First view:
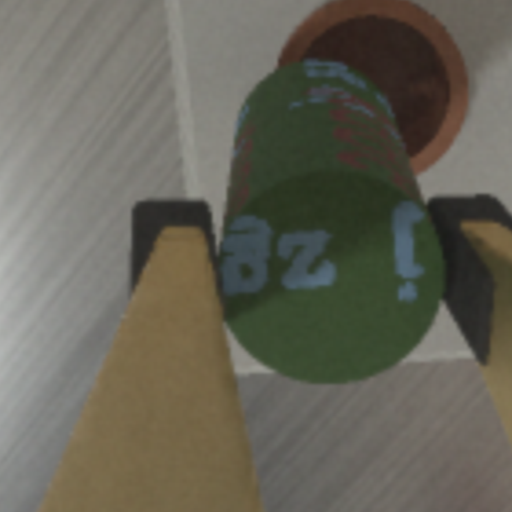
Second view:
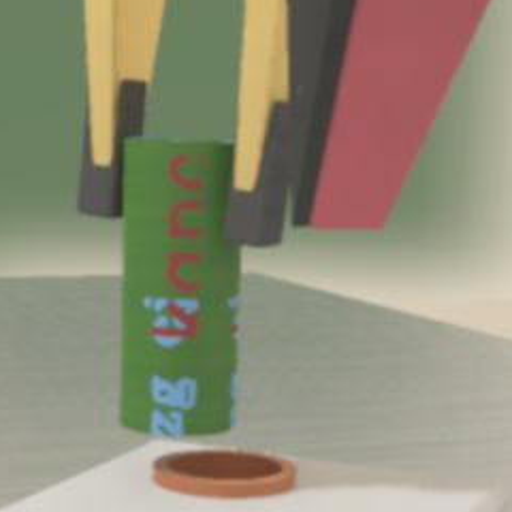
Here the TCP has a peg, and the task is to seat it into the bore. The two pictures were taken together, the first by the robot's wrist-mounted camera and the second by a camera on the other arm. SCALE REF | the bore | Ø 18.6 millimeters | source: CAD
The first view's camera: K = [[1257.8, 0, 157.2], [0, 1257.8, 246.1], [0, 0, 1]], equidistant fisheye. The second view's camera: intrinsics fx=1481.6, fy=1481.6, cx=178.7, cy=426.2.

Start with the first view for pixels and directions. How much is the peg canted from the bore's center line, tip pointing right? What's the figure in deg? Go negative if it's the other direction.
0

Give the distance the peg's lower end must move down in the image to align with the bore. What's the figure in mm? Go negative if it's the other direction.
-4.0

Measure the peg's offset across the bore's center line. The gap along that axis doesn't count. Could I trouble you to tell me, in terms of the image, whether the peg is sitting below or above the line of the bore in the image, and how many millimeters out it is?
Below, 4.0 mm

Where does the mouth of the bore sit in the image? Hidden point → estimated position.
(371, 93)

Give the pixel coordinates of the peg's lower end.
(315, 139)

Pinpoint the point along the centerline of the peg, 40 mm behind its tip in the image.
(328, 263)

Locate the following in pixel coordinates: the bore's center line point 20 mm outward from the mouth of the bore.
(385, 136)

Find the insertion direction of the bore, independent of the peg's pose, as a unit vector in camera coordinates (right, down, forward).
[0.09, -0.34, 0.94]

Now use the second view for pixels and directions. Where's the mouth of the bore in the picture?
(224, 465)

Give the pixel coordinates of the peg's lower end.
(177, 423)

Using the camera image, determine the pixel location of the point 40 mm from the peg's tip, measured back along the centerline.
(184, 167)

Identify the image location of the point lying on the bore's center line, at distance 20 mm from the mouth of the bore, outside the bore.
(228, 341)

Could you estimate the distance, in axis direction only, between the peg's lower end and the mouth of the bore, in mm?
6.6 mm

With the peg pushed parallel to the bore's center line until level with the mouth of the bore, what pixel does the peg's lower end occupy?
(176, 464)

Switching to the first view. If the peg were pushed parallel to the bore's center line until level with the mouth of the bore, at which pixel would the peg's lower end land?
(314, 125)

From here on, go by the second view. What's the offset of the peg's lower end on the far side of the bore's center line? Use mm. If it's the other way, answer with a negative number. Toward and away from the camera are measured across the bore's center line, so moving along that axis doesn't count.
-0.2
